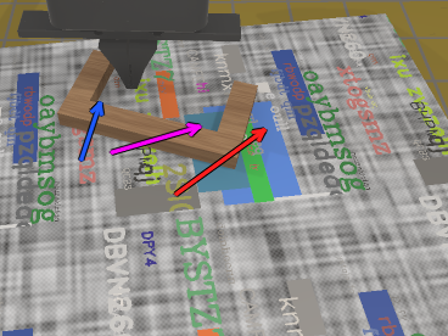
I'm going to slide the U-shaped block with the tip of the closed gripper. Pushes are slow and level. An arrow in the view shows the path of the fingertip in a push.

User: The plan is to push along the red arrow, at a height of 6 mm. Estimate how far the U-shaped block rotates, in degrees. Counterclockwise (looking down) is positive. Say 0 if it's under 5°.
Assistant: 21
